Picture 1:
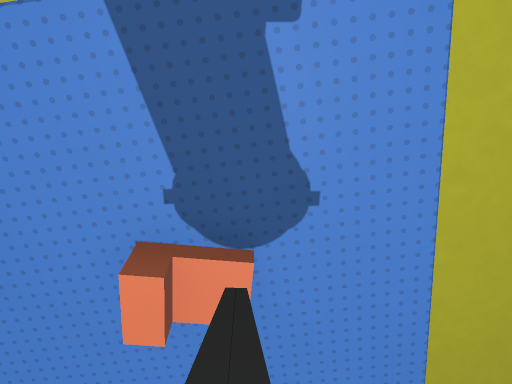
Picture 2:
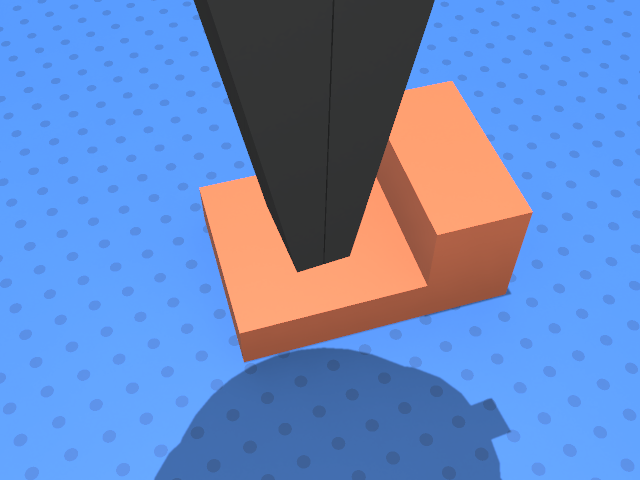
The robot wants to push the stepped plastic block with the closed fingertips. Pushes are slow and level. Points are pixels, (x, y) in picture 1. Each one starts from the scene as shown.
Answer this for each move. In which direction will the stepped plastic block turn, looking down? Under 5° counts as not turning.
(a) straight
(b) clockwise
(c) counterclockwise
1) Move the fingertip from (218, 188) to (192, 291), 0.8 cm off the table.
b
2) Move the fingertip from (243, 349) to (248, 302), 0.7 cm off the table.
c
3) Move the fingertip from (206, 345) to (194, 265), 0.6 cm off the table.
c
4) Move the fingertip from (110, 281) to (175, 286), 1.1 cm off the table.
a
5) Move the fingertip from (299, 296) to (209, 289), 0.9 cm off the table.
a
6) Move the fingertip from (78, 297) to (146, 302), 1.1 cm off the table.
c
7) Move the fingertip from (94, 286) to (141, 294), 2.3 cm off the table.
a
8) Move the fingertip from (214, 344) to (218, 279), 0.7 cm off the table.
c
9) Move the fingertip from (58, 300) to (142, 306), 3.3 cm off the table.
a
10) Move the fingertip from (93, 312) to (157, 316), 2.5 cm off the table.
c
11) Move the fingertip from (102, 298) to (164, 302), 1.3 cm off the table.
c
